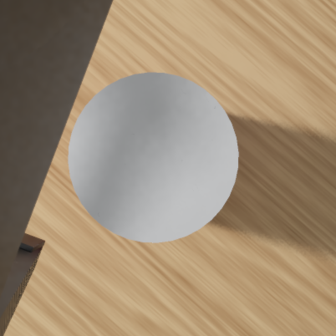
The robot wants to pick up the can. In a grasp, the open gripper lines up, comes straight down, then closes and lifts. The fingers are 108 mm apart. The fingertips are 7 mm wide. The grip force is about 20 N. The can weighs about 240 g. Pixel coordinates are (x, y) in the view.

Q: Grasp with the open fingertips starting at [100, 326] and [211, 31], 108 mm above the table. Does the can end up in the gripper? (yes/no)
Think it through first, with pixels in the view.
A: Way in: clear.
The fingers overlap it by 26 mm from their tips.
Width at the pads: 53 mm
Once gripped, the pads press on it head-on.
Weight: about 240 g
Center of mass: [164, 157], 3 mm horizontally from the middle of where it's gripped
The pads can hold that.
Answer: yes
